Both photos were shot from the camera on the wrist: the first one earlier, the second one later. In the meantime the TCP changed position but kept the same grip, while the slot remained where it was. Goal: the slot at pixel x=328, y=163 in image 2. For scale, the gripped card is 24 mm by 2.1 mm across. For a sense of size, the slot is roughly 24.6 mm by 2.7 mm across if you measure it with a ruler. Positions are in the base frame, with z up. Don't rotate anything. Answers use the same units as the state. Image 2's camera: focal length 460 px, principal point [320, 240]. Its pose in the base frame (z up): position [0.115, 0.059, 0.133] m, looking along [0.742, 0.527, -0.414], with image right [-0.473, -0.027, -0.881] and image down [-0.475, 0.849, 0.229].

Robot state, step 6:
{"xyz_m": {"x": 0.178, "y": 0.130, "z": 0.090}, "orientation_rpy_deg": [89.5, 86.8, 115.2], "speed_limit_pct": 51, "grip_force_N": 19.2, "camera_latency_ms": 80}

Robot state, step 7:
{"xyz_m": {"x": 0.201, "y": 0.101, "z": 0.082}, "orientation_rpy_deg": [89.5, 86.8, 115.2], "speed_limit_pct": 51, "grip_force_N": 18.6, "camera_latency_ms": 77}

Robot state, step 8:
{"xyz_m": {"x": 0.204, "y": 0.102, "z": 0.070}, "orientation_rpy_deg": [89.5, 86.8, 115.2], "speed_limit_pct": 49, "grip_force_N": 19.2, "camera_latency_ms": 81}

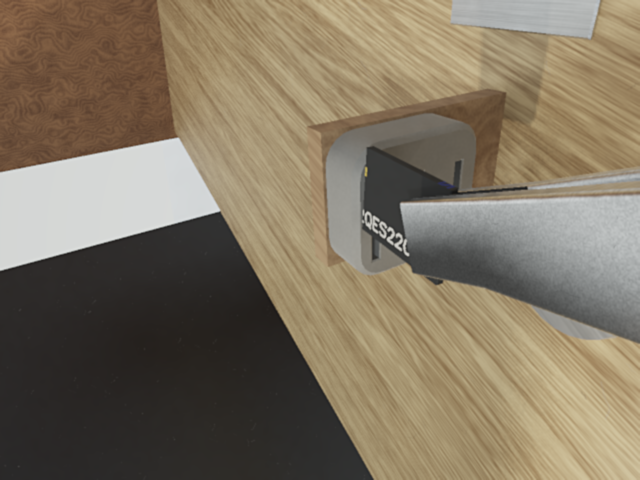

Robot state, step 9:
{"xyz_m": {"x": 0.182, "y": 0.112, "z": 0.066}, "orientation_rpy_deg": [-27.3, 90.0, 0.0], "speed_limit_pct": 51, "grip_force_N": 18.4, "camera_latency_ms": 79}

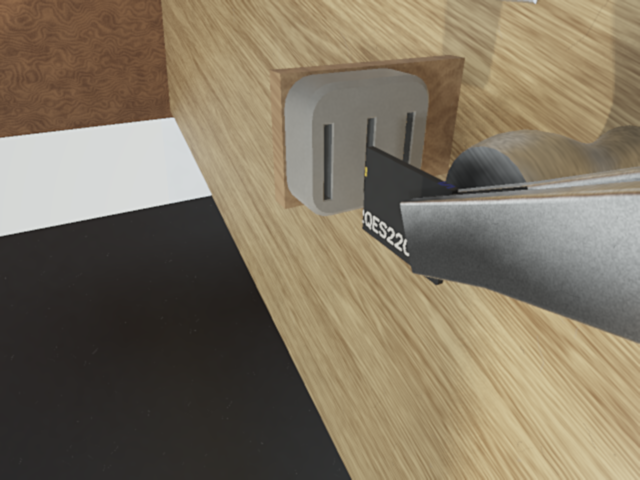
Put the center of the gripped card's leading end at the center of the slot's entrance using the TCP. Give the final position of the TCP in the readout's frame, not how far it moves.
{"x": 0.204, "y": 0.113, "z": 0.066}
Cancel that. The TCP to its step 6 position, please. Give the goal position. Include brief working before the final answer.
Now at {"x": 0.182, "y": 0.112, "z": 0.066}
Move by {"x": -0.004, "y": 0.018, "z": 0.024}
x: 0.182 - 0.004 = 0.178
y: 0.112 + 0.018 = 0.130
z: 0.066 + 0.024 = 0.090
Answer: {"x": 0.178, "y": 0.130, "z": 0.090}
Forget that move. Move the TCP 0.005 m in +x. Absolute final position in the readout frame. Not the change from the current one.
{"x": 0.187, "y": 0.112, "z": 0.066}
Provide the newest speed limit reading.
51%
